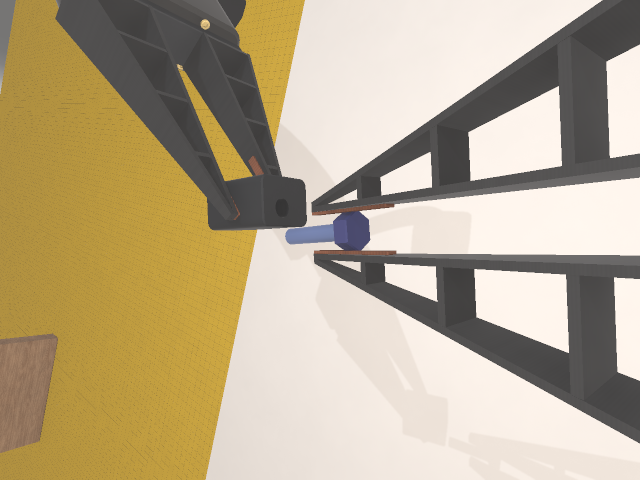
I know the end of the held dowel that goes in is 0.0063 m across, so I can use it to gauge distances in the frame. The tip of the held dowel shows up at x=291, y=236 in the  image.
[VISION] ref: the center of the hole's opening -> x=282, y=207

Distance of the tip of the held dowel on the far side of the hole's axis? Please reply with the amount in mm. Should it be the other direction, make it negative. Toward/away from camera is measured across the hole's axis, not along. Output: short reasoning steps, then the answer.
Tip at x=291, y=236, hole at x=282, y=207
Gap along the axis ≈ 2.1 mm
Pushed straight in, it lands at x=287, y=236
Its miss has a component of 2.6 px away from the camera
Scale that way ≈ 1.68 px/mm
Offset = 2.6 / 1.68 = 1.5 mm
Answer: +1.5

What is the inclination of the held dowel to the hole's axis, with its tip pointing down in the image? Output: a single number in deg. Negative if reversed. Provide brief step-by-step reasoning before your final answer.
Tip at x=291, y=236
30 mm back along its center line: x=349, y=231
If it were straight, that would be at x=356, y=233
The difference has a component of 3.1 px up in the image
At about 2.89 px/mm, that's 3.1 / 2.89 = 1.1 mm
Its tail end leans asin(1.1 / 30) = 2° that way, so its tip points down in the image
Answer: +2

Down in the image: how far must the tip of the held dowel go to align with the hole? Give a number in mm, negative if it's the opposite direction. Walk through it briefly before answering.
Tip at x=291, y=236, hole at x=282, y=207
Gap along the axis ≈ 2.1 mm
Pushed straight in, it lands at x=287, y=236
Its miss has a component of 29.1 px down in the image
Scale that way ≈ 2.52 px/mm
Offset = 29.1 / 2.52 = 11.5 mm
Answer: -11.5

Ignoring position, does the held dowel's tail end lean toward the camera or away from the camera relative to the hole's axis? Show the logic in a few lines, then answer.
If it were straight, the held dowel would be seen about 49° from end-on
It's seen about 41° from end-on
Its tail end leans 49 - 41 = 8° toward the camera, so its tip points away from the camera
Answer: toward

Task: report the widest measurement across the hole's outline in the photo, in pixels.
20

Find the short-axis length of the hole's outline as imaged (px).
13

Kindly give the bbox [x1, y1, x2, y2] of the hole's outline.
[275, 198, 288, 217]

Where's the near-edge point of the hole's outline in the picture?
x=275, y=208

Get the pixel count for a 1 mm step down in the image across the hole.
2.5

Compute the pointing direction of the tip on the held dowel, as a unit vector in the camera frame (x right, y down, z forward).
[-0.71, 0.05, 0.70]

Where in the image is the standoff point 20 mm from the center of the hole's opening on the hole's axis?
x=323, y=203

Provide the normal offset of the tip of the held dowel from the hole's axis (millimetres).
11.7
